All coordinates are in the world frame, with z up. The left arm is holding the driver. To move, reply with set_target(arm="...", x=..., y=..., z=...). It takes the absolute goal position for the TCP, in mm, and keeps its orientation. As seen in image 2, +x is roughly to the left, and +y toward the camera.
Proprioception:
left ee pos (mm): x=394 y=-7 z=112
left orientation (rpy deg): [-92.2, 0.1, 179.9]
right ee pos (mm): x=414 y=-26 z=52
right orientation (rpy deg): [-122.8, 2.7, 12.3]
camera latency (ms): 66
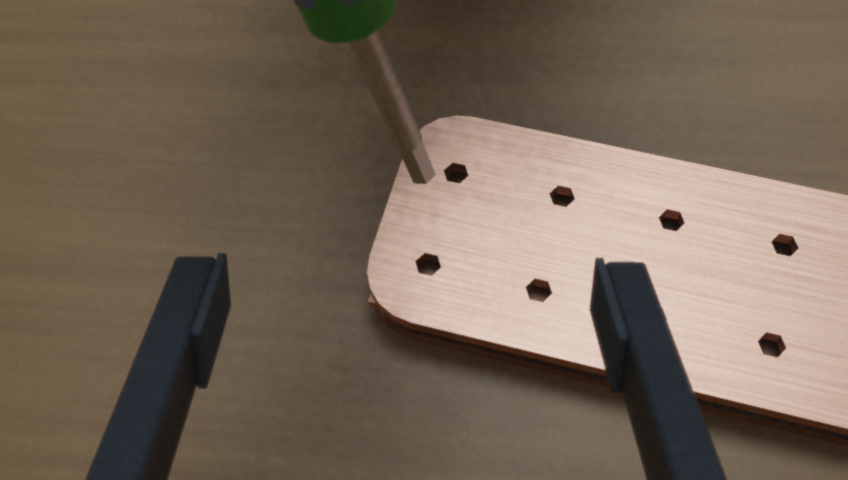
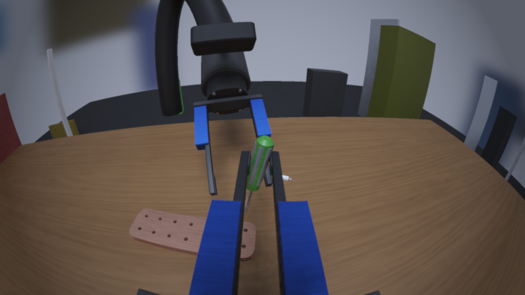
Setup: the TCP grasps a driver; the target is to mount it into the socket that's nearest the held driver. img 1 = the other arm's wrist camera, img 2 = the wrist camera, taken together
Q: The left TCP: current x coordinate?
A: 394 mm
